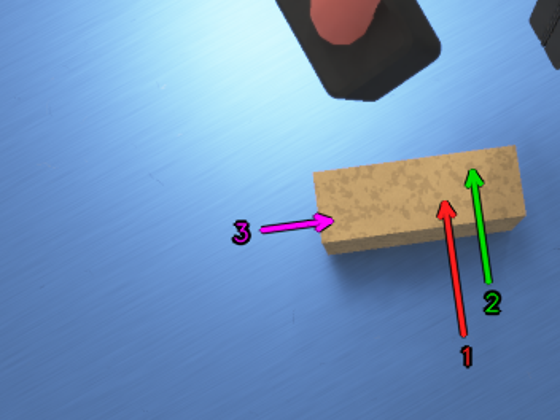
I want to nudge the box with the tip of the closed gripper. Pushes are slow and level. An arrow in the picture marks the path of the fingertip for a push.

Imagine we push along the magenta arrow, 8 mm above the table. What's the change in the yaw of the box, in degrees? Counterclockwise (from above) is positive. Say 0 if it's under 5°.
0
